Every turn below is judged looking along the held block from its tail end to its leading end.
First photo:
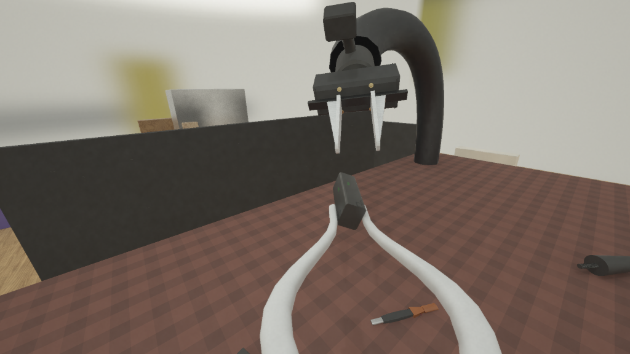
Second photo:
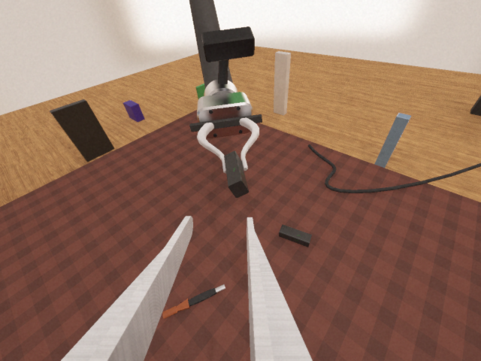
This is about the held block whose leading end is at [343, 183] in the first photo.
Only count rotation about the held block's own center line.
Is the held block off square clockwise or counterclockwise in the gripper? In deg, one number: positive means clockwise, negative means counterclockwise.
20.7
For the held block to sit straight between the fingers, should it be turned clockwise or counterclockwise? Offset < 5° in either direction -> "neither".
counterclockwise
